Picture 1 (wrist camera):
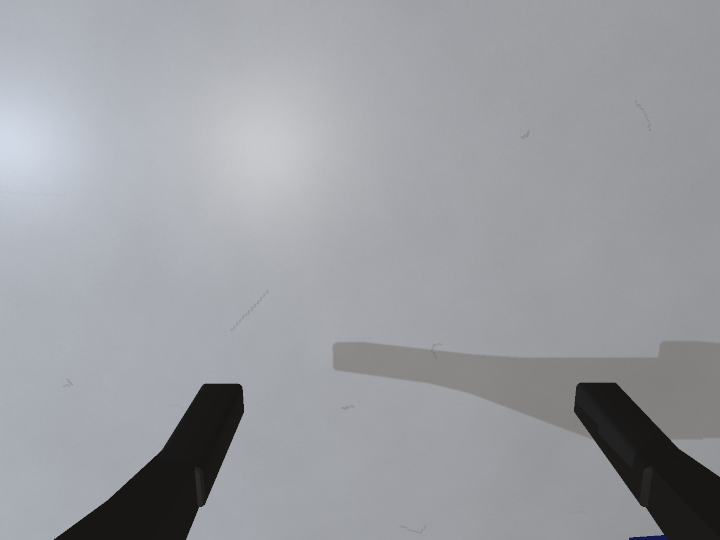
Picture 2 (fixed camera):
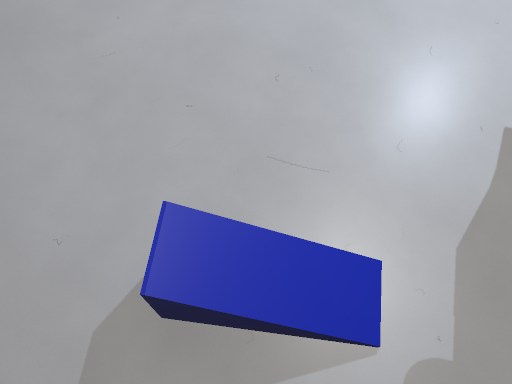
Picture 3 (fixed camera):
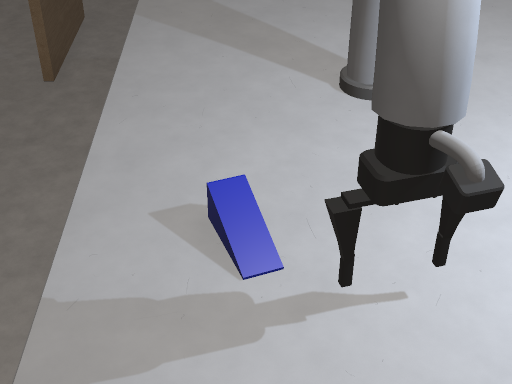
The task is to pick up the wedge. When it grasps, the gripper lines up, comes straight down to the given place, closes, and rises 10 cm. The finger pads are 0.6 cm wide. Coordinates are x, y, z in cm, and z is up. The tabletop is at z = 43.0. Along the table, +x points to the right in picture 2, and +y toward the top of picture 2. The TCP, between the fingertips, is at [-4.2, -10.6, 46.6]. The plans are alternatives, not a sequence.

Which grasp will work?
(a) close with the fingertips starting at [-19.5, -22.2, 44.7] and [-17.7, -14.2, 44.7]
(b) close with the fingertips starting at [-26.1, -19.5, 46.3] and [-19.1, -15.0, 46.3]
(a)
